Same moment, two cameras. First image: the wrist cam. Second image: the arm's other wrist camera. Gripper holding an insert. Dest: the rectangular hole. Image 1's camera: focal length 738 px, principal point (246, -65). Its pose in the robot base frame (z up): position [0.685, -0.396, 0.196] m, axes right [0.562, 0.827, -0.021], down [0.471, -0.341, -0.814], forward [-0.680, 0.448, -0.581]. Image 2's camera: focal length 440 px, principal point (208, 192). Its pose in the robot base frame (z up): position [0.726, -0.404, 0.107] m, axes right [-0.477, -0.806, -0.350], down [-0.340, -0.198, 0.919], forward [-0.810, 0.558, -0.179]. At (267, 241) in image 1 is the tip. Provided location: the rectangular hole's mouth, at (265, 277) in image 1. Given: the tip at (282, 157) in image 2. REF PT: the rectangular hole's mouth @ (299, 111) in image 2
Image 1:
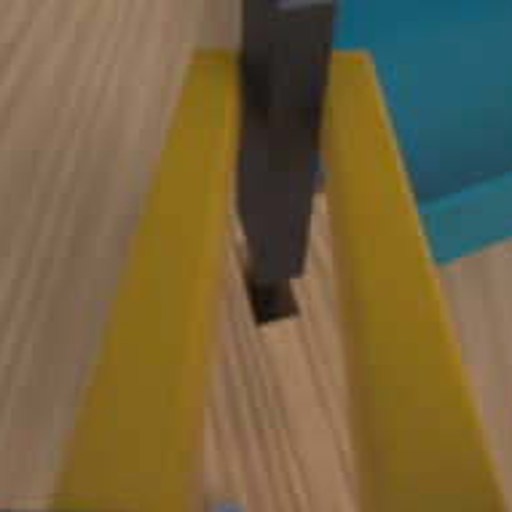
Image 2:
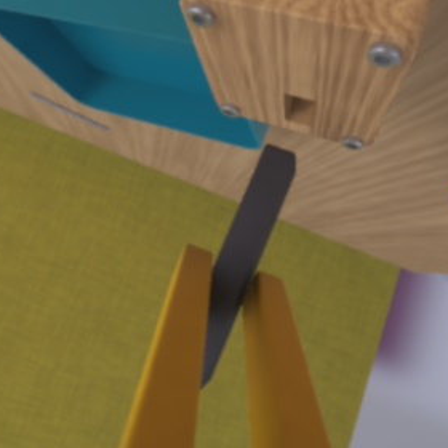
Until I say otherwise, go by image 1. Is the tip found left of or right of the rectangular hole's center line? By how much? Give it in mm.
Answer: Right, 0.5 mm

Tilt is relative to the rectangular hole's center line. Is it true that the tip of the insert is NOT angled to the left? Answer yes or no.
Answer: no

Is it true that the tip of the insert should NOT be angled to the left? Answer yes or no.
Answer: yes

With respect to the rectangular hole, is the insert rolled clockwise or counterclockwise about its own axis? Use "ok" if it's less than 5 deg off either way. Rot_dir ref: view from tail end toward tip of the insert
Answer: ok

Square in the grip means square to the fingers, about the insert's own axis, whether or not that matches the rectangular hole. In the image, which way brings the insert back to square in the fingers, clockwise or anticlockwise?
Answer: clockwise

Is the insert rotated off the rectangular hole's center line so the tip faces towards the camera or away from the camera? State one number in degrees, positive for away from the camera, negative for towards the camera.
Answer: -2

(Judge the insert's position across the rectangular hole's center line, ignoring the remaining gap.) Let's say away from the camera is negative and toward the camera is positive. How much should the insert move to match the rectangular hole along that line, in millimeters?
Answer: -1.6 mm
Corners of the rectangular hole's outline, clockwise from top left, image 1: (233, 244), (274, 233), (301, 314), (256, 327)
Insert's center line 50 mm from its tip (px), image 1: (282, 39)
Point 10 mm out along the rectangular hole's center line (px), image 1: (265, 249)
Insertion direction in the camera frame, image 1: [0.02, 0.81, 0.58]
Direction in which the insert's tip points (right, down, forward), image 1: [-0.03, 0.83, 0.55]
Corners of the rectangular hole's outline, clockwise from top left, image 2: (283, 93), (316, 101), (313, 127), (284, 120)
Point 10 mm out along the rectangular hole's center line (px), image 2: (288, 142)
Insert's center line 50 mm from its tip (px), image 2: (210, 328)
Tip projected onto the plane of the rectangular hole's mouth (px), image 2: (299, 109)
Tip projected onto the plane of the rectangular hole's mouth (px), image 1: (268, 285)

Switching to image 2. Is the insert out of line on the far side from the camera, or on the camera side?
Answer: On the camera side, 1.6 mm.
